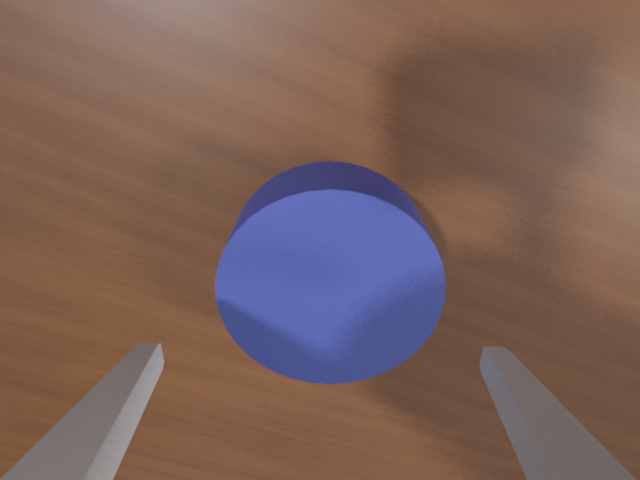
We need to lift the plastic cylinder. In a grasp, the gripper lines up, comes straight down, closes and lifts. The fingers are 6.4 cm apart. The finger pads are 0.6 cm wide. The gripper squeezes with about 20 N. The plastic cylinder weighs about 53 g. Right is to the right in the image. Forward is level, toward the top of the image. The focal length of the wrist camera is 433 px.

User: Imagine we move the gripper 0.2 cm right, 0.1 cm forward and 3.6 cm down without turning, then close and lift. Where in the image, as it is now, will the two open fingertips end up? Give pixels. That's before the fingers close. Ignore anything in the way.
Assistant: [212, 260] and [445, 262]

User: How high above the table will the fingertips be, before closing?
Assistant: 1.0 cm

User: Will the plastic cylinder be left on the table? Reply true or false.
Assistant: false

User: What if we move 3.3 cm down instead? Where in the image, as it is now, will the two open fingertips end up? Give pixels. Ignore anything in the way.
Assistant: [203, 270] and [441, 272]

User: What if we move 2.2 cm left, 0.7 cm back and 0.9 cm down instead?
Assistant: [83, 351] and [366, 354]
